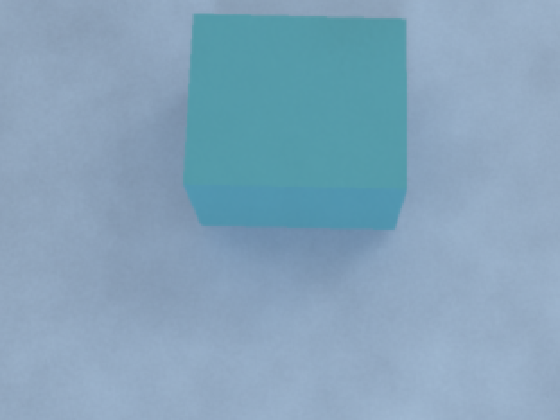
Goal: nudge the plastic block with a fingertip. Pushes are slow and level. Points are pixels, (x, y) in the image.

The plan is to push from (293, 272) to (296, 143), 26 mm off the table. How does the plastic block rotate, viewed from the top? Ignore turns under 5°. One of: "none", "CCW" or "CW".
none
